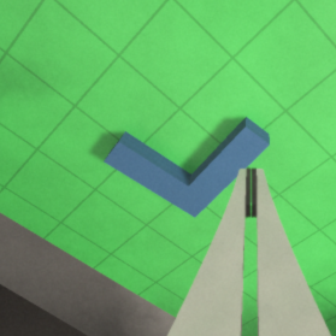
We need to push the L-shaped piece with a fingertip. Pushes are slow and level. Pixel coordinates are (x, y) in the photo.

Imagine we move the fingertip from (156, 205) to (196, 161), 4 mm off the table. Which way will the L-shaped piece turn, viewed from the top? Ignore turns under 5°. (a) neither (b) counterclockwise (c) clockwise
a
